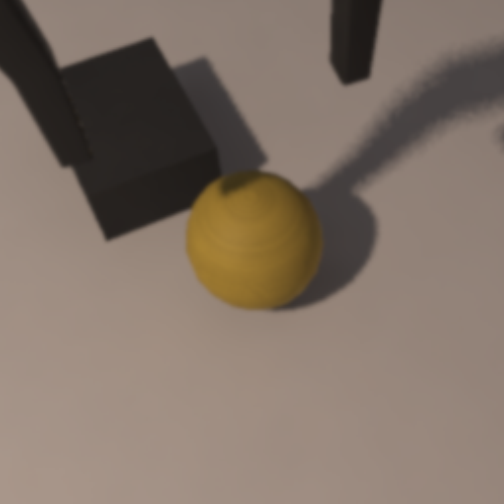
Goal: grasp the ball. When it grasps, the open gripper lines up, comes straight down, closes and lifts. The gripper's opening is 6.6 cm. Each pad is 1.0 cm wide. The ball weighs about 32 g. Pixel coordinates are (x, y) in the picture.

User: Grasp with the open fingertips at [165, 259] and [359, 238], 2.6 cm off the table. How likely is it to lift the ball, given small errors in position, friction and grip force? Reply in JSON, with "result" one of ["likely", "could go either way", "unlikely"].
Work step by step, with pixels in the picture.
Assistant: Way in: clear.
The fingers overlap it by 2.1 cm from their tips.
Width at the pads: 4.5 cm
Once gripped, the pads press on it about 10° from head-on.
Weight: about 32 g
Center of mass: [254, 241], 0.5 cm horizontally from the middle of where it's gripped
The pads can hold that.
Answer: {"result": "likely"}
